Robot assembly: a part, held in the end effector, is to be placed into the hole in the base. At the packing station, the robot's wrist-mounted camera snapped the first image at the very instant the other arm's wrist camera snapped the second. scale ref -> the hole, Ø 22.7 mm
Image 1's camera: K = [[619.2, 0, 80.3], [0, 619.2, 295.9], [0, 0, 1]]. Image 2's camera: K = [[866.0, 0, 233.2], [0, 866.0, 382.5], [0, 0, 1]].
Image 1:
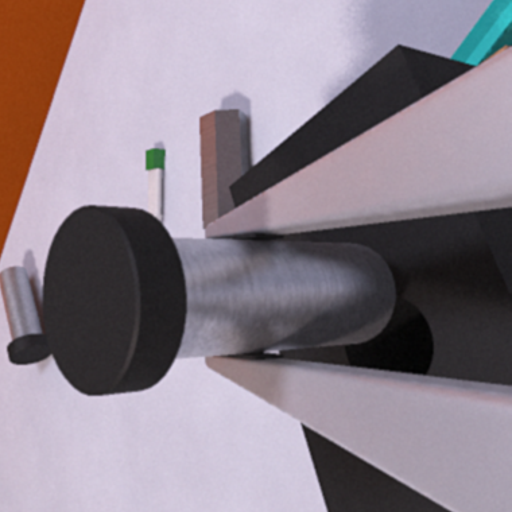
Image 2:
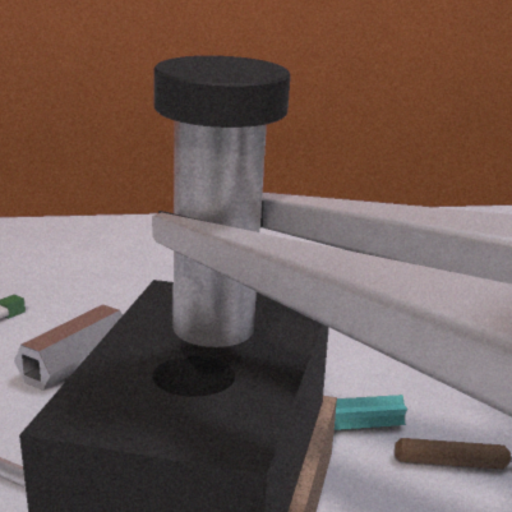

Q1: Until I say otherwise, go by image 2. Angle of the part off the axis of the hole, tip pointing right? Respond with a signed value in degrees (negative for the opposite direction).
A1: -1
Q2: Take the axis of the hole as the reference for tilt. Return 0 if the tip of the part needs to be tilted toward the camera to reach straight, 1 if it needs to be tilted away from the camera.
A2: 0
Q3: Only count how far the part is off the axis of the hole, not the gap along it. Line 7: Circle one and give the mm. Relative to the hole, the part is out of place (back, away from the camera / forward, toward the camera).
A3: Back, away from the camera, 10.5 mm
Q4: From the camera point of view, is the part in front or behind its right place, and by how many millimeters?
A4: Behind, 10.5 mm
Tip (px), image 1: (348, 293)
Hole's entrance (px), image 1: (386, 343)
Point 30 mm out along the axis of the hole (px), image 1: (290, 350)
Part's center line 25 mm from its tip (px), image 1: (268, 295)
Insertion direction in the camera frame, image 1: [0.89, -0.01, 0.46]
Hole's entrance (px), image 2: (194, 375)
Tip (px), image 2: (213, 327)
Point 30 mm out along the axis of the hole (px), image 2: (194, 272)
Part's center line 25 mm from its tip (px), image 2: (216, 242)
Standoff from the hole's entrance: 9.5 mm
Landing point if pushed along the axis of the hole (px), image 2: (213, 357)
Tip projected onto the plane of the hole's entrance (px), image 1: (376, 293)
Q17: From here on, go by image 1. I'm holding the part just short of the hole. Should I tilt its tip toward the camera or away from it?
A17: Toward the camera.
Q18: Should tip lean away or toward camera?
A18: toward
